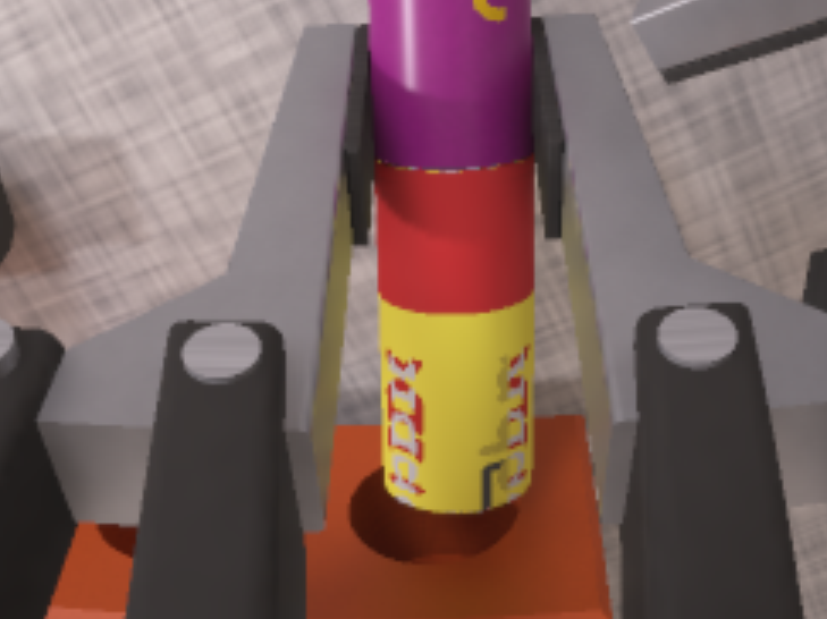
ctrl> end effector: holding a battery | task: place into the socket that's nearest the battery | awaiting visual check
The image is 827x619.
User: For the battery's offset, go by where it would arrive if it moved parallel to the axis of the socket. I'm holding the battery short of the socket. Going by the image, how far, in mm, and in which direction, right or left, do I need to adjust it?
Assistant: 2.5 mm, left
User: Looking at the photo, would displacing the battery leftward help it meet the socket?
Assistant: Yes
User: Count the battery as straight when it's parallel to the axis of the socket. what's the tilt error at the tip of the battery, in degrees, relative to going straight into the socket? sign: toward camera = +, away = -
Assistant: +12°
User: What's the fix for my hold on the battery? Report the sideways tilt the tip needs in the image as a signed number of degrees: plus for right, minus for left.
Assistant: 3°
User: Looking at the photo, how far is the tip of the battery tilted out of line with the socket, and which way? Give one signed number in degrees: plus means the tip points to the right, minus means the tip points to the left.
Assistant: -3°
